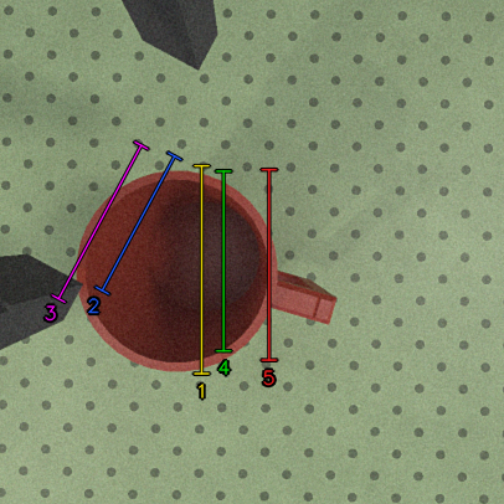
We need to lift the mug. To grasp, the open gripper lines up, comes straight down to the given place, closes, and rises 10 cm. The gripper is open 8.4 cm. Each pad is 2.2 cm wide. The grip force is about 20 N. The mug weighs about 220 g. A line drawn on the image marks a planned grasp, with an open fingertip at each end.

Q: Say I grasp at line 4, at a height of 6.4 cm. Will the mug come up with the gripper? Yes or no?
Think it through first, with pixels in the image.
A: Open fingertips: (223, 350) and (223, 171)
Way in: clear.
The fingers overlap it by 2.8 cm from their tips.
Width at the pads: 7.5 cm
Once gripped, the pads press on it about 10° from head-on.
Weight: about 220 g
Center of mass: (207, 263), 1.1 cm horizontally from the middle of where it's gripped
The pads can hold that.
Answer: Yes
